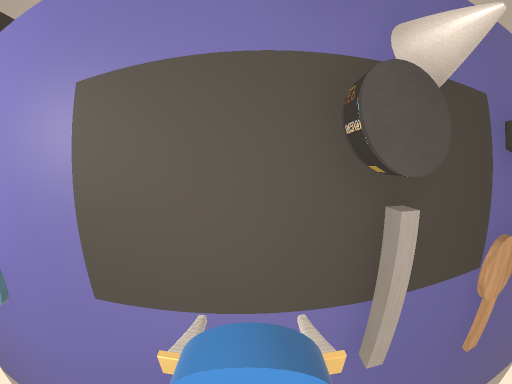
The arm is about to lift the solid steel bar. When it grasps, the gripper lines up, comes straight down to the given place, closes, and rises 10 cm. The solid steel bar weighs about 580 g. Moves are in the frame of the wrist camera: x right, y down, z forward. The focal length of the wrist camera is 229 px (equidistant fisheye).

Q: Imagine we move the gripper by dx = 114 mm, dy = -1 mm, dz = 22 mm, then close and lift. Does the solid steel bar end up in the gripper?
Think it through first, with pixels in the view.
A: Open fingertips: (345, 301) and (406, 289)
Their height above the table: 4 mm
Way in: clear.
The fingers overlap it by 19 mm from their tips.
Width at the pads: 19 mm
Once gripped, the pads press on it head-on.
Weight: about 580 g
Center of mass: (388, 297), 1 mm horizontally from the middle of where it's gripped
The pads can hold that.
Answer: Yes.

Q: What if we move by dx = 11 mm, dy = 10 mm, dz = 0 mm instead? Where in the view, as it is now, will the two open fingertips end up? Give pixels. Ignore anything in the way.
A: (221, 330) and (310, 327)

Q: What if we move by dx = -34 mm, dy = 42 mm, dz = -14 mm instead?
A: (166, 364) and (252, 371)
